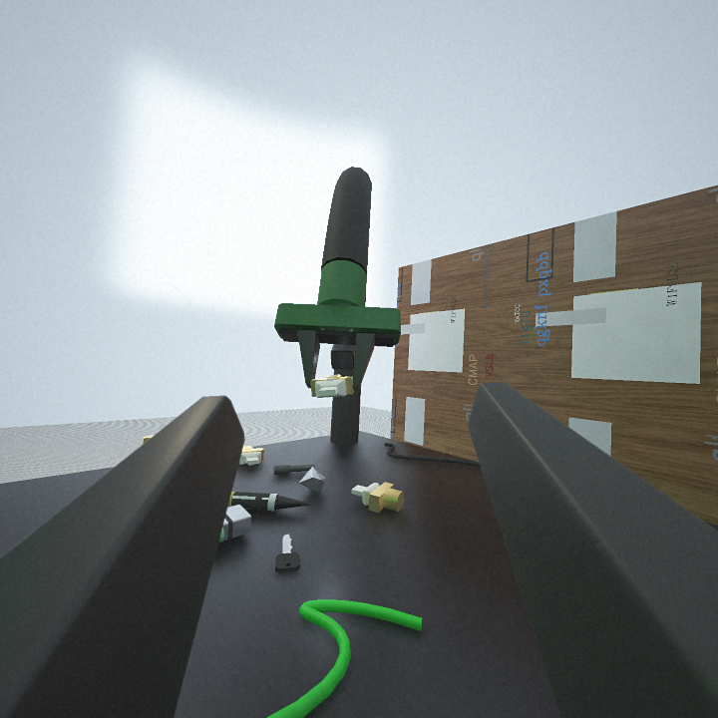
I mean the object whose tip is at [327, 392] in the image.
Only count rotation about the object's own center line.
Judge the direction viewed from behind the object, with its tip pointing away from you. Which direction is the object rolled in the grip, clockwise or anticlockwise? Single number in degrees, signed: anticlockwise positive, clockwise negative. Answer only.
-7
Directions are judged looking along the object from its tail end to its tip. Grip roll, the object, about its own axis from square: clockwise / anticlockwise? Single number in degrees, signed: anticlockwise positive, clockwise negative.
-7
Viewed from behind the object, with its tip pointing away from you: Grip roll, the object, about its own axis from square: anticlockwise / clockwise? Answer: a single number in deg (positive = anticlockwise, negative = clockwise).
-7
